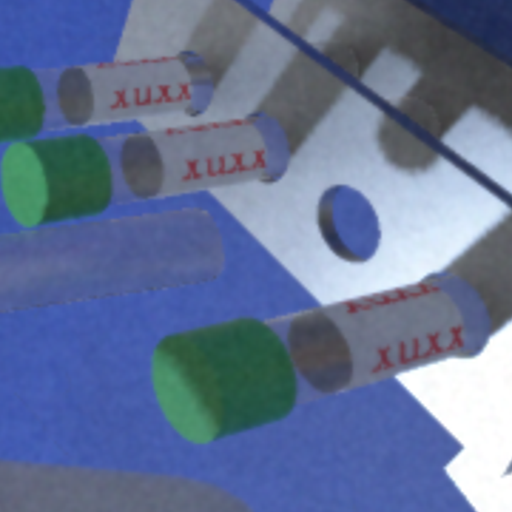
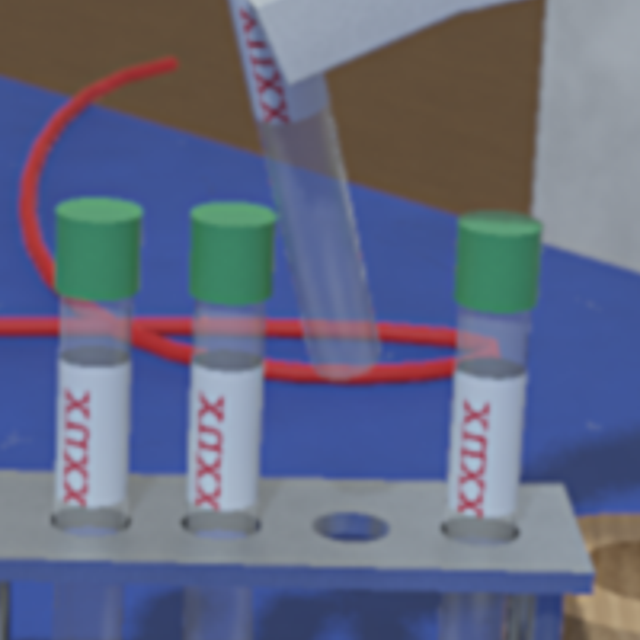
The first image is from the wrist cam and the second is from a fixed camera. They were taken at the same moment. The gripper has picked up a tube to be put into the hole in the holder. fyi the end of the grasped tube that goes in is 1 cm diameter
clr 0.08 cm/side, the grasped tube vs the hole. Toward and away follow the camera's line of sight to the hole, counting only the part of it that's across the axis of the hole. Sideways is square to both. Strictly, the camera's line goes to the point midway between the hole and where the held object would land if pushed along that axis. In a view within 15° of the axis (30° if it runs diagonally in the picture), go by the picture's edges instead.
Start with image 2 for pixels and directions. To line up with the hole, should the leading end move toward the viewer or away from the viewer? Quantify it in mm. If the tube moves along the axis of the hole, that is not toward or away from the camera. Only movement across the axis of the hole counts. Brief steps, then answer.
Image 2: leading end at (347, 361), hole at (351, 527)
Image 1: leading end at (209, 243), hole at (347, 223)
Let g be the gap along the axis, d the offset away from image 2's camera, and s the offset to the right in image 2
s ≈ -1.8 mm
In image 2 it looks 23.1 mm out along the axis: 0.93 g + 0.38 d = 23.1
In image 1 it looks 18.3 mm out along the axis: 0.68 g - 0.59 d - 0.43 s = 18.3
Solving: g = 25.1 mm, d = -0.7 mm
So: 0.7 mm away

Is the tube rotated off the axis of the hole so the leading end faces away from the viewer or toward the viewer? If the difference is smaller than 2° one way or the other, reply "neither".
away

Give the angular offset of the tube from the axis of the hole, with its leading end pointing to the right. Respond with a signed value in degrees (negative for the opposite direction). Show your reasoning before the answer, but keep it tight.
Leading end at (347, 361)
30 mm back along its center line: (306, 176)
If it were straight, that would be at (357, 155)
The difference has a component of 49.4 px to the left
At about 7.29 px/mm, that's 49.4 / 7.29 = 6.8 mm
Its back end leans asin(6.8 / 30) = 13° that way, so its leading end points to the right
So: 13

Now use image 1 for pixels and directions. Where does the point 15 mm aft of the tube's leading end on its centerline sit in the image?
(106, 258)

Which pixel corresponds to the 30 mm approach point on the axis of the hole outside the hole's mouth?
(191, 255)

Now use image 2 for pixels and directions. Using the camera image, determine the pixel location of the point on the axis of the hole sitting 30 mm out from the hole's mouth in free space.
(361, 328)

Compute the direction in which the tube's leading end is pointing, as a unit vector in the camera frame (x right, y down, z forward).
[0.19, 0.87, 0.45]

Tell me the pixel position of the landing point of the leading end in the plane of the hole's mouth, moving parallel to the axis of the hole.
(338, 527)

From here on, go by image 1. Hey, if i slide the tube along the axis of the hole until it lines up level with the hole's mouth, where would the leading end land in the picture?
(337, 217)
